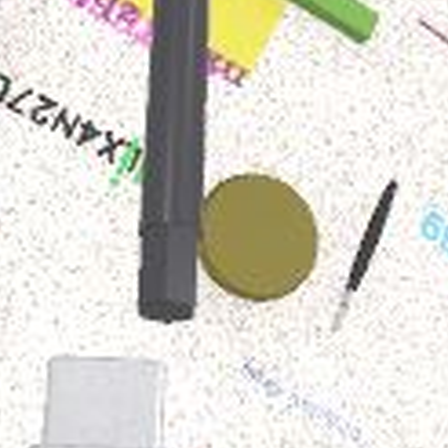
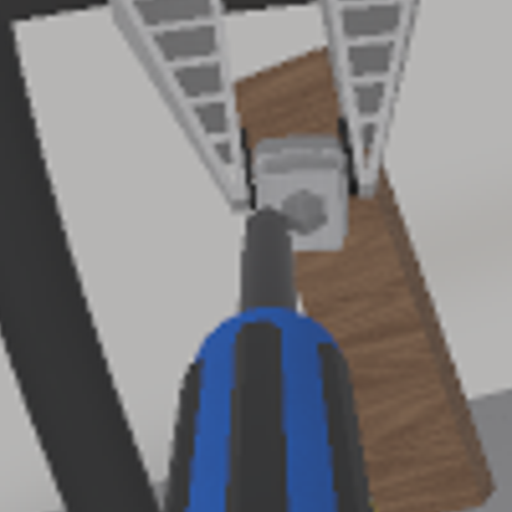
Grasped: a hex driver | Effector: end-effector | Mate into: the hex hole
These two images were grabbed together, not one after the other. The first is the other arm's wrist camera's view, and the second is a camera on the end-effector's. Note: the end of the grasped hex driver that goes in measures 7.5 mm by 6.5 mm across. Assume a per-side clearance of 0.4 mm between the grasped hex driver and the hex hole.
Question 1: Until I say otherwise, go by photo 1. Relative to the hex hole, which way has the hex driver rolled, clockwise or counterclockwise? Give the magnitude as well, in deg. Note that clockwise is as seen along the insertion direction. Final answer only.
3° clockwise
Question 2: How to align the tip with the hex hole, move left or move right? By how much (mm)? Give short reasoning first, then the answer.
Tip at [166, 314], hex hole at [109, 375]
Gap along the axis ≈ 7.6 mm
Pushed straight in, it lands at [163, 377]
Its miss has a component of 54.0 px right
Scale that way ≈ 8.96 px/mm
Offset = 54.0 / 8.96 = 6.0 mm
=> 6.0 mm left
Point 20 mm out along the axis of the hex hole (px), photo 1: [120, 215]
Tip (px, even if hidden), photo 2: [267, 227]
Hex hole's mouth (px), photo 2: [303, 212]
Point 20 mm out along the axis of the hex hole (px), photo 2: [307, 245]
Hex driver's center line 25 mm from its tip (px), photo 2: [267, 272]
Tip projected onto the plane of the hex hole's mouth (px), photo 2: [266, 215]
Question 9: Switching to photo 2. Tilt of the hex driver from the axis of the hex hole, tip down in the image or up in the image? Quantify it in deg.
0°
